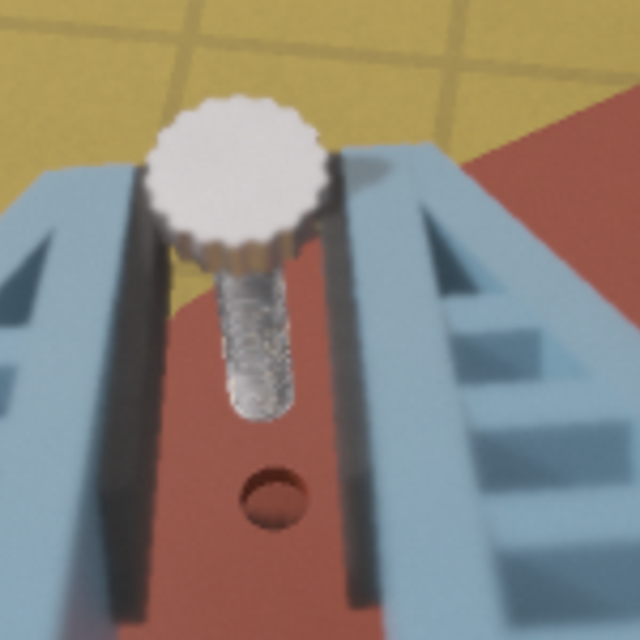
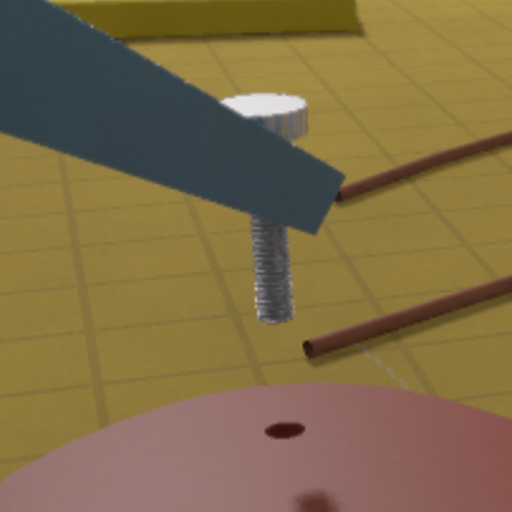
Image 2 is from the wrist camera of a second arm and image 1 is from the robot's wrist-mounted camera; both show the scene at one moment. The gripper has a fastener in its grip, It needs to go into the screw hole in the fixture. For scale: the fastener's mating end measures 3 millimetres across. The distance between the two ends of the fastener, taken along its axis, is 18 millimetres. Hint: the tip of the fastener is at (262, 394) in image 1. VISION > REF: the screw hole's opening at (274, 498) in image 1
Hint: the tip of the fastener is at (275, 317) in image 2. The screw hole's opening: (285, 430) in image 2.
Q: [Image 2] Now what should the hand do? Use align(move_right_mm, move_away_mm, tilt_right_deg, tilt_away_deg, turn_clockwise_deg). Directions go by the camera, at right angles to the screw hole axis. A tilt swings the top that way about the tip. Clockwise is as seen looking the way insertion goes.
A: align(0.0, 0.0, 0, 0, 0)
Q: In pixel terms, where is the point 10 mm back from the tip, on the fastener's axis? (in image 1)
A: (248, 274)
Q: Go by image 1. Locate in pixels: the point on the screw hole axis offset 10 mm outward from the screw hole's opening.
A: (262, 395)
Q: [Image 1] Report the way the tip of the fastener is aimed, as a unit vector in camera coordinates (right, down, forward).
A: [0.06, 0.66, 0.75]
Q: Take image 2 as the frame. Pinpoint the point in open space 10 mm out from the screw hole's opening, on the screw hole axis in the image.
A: (276, 319)
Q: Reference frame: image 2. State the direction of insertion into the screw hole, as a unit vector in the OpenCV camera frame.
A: [-0.01, 0.92, 0.38]
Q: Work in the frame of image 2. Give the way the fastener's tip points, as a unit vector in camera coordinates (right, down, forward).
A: [-0.01, 0.92, 0.38]
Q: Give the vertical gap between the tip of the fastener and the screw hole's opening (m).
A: 0.010
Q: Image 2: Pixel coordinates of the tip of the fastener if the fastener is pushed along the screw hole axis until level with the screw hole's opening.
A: (284, 430)
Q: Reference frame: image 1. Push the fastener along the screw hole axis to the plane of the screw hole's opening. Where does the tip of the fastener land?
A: (274, 498)
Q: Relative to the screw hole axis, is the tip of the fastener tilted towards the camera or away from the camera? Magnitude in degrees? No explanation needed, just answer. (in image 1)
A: 0°
